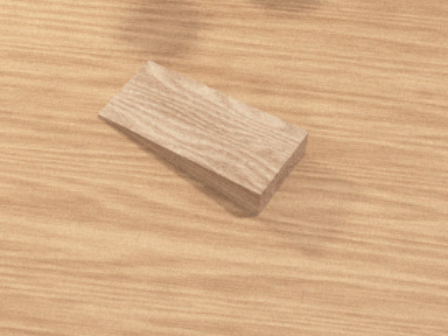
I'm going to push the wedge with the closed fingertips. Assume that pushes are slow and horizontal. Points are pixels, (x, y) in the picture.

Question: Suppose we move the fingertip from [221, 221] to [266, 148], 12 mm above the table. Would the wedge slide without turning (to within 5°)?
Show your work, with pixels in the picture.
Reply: In the picture, it goes mostly up.
The center of mass is at [221, 140].
The push's line passes right of the center of mass.
Pushing up, right of the center of mass, turns it counterclockwise.
Answer: No.
